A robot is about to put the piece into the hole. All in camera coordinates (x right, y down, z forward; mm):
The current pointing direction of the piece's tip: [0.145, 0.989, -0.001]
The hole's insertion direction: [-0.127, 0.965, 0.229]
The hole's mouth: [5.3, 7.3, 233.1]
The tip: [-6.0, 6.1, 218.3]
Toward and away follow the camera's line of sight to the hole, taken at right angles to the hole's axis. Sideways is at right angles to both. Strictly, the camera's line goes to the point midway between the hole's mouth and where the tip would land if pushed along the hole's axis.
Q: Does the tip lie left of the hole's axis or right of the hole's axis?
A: Left

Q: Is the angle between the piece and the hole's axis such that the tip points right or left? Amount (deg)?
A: Right, 16°

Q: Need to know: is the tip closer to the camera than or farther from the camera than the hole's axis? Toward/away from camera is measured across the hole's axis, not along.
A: Closer

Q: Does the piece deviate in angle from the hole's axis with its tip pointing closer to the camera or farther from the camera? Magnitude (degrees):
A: Closer, 13°
